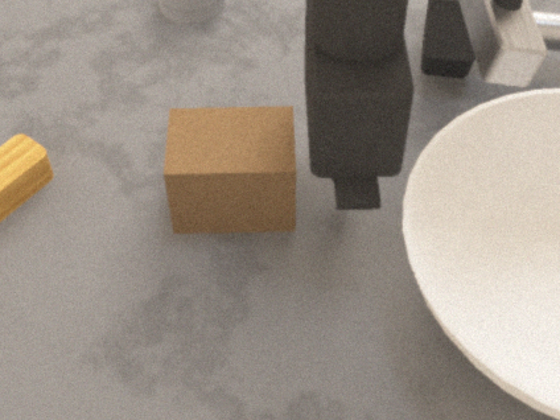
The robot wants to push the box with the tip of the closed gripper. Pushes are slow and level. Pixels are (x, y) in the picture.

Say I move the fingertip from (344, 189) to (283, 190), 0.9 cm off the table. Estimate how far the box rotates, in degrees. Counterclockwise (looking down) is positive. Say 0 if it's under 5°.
0
